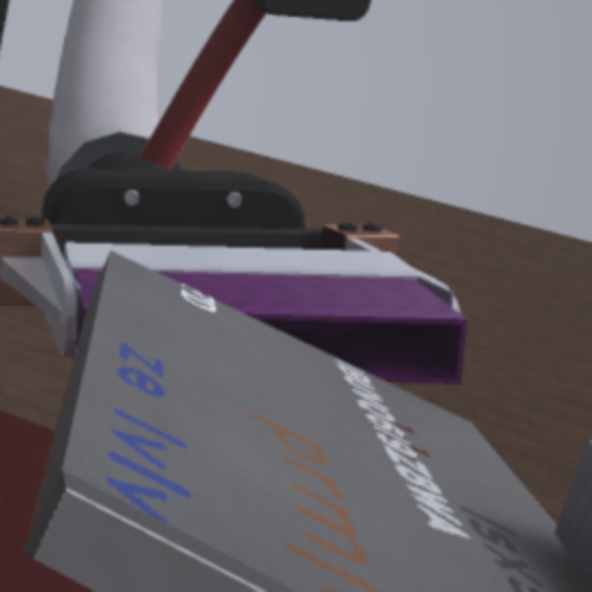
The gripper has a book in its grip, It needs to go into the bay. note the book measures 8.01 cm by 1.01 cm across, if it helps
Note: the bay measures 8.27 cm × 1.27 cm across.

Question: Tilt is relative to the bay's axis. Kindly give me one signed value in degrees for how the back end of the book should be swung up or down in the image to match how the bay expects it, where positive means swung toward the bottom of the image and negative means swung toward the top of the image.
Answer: +4°
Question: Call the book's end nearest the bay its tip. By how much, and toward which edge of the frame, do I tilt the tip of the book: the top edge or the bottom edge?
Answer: 4° toward the top edge
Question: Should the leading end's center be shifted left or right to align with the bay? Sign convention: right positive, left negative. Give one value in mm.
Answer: 2.5
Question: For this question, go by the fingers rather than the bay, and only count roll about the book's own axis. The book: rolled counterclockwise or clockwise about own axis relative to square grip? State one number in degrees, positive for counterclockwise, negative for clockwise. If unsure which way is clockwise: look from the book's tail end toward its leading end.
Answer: -22
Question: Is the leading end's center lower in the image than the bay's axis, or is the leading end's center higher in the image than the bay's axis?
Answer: higher
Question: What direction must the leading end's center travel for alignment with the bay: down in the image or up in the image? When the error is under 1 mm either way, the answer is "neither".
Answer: down
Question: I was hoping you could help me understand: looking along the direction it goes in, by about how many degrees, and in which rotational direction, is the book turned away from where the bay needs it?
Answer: 22° clockwise
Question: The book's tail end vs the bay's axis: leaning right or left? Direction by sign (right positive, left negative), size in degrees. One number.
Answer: -10
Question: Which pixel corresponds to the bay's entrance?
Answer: [274, 347]
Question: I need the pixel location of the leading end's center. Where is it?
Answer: [274, 352]
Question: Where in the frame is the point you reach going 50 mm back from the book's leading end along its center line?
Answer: [322, 475]
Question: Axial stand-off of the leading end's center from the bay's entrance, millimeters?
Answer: 7.4 mm
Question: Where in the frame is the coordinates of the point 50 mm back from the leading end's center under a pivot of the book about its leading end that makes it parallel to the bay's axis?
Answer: [379, 502]
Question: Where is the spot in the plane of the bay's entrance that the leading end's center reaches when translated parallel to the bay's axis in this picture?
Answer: [263, 337]
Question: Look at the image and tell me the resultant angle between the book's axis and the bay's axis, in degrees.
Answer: 11°
